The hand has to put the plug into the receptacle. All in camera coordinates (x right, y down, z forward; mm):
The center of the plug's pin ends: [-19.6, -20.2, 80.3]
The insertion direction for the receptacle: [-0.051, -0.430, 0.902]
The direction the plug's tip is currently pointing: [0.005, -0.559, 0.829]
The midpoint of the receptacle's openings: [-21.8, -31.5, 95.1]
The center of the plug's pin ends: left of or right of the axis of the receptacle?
right
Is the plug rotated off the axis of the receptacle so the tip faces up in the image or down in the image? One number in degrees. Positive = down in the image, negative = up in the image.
-8
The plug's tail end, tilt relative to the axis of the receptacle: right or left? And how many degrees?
3° left
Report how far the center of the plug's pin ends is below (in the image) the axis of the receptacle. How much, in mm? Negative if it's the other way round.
4
